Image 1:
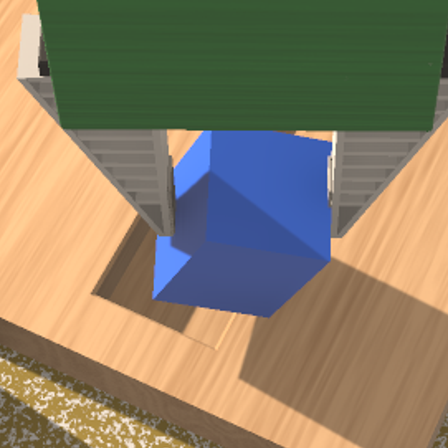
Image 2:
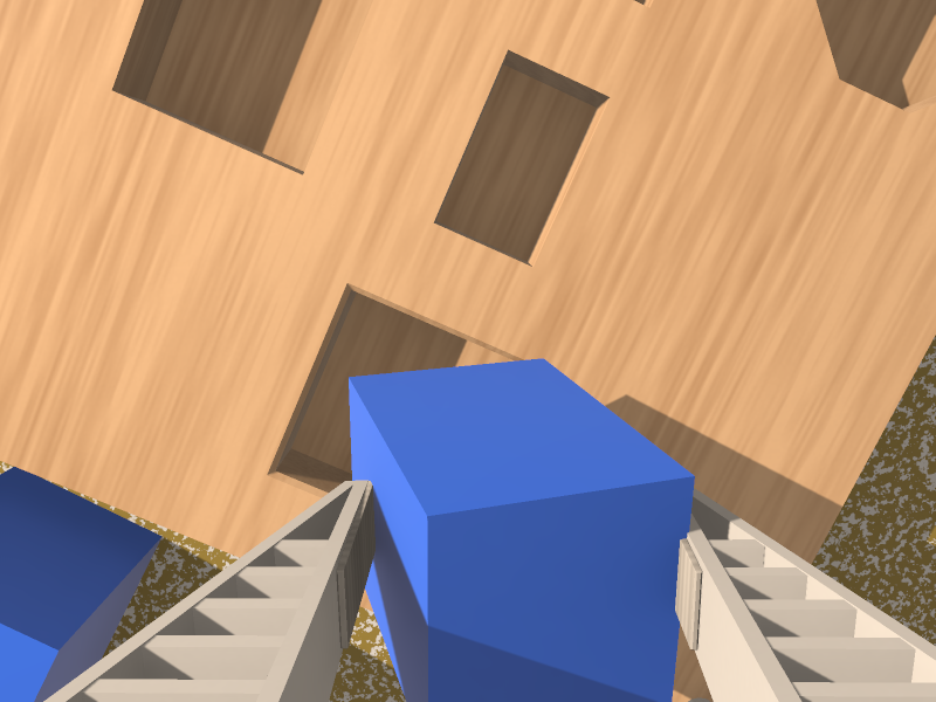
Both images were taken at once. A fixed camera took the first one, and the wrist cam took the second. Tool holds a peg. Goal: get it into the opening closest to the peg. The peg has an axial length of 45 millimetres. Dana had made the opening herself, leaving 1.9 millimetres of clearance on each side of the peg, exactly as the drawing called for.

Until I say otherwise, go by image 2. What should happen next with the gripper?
Tilt the peg's back end 19 deg left and 5 deg to the near side, pivoting on its leading end. Twist it 25 deg clockwise, as seen from its back end. Shift the peg 8.4 mm left and 1.4 mm to the near side. Then push it straight in.
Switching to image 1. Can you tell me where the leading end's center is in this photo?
(214, 251)
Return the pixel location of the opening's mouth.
(184, 266)
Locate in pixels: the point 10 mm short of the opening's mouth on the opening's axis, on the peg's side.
(184, 247)
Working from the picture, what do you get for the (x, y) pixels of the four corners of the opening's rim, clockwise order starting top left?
(155, 190), (271, 239), (214, 346), (95, 292)
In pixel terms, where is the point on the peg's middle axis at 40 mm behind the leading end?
(264, 197)
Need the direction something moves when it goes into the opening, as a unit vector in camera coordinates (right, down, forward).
[-0.01, 0.61, 0.79]
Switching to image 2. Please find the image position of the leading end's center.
(449, 460)
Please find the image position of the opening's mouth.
(405, 422)
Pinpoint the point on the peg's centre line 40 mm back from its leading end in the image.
(545, 596)
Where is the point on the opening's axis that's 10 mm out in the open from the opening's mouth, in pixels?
(401, 438)
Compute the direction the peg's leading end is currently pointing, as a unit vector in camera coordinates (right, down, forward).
[-0.31, -0.30, 0.90]
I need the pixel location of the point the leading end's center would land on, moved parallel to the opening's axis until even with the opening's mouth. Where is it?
(450, 437)
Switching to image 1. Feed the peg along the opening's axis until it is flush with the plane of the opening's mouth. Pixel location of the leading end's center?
(213, 276)
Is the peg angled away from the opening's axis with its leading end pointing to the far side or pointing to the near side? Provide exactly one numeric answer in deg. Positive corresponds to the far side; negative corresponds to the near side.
9
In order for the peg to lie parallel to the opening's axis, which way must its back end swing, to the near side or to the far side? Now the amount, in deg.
Far side, 9 deg
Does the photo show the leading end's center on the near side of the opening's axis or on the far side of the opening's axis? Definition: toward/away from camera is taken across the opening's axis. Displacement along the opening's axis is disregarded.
Near side
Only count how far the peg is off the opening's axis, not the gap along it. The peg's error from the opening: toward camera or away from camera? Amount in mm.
Toward camera, 3.0 mm.
